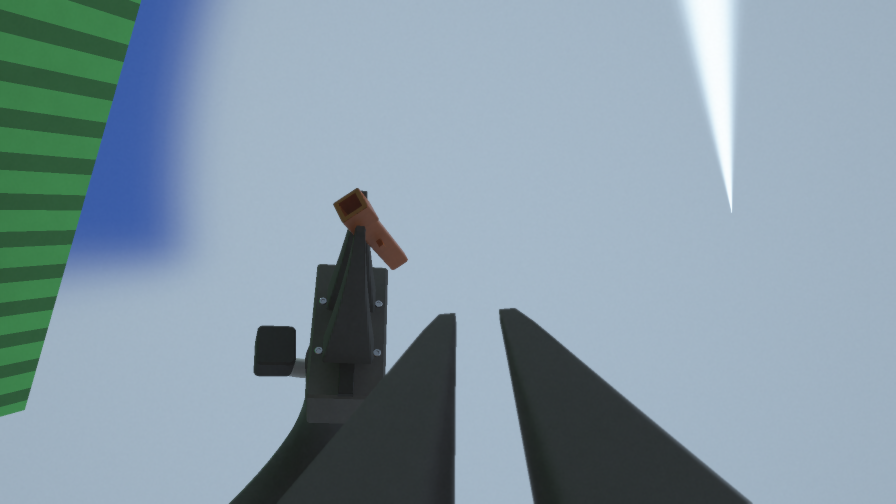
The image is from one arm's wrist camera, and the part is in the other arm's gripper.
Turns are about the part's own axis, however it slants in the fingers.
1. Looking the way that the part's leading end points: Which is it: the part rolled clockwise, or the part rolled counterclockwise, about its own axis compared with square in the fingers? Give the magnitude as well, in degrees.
clockwise, 26°
